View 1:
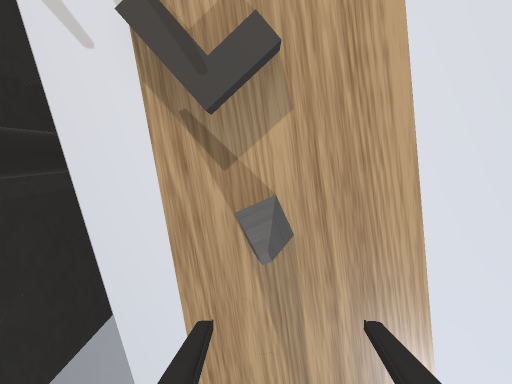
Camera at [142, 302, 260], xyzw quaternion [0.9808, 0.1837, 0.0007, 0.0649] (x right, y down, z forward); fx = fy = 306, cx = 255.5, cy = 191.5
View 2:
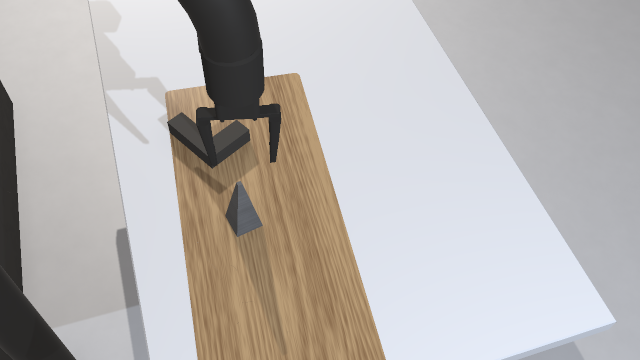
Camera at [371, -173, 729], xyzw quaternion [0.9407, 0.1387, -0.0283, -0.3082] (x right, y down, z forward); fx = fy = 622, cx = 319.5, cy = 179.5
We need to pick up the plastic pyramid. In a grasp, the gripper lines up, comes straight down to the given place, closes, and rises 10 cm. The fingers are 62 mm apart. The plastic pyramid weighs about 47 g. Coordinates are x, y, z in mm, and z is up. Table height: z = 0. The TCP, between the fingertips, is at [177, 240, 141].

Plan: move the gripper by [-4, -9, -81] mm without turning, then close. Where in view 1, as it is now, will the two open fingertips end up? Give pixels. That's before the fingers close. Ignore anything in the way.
[222, 268] and [313, 268]

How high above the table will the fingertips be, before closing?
61 mm

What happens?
The fingers miss it, and close on air.
